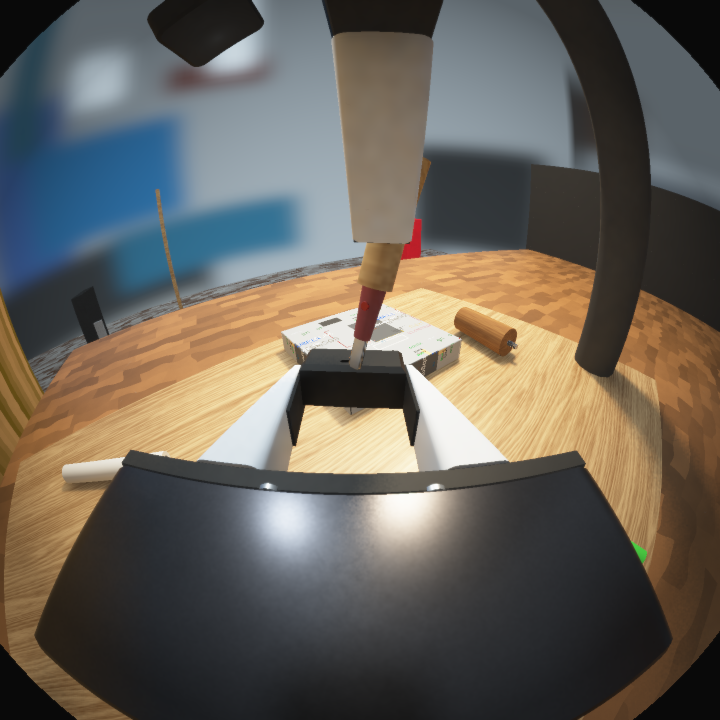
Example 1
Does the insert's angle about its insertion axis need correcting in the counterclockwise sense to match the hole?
Yes.
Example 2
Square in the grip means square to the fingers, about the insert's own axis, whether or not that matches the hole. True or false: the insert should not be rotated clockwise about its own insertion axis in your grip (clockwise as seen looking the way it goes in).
True
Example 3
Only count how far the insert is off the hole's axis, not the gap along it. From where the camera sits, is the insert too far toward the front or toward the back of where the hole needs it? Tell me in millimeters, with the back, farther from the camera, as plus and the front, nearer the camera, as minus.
-6.7 mm
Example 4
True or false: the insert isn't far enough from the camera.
True
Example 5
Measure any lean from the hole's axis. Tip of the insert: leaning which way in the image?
Left
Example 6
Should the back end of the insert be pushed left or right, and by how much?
Left, 13°
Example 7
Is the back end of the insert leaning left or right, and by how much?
Right, 13°
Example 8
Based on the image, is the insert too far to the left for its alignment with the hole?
No
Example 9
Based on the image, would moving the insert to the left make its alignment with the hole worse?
No
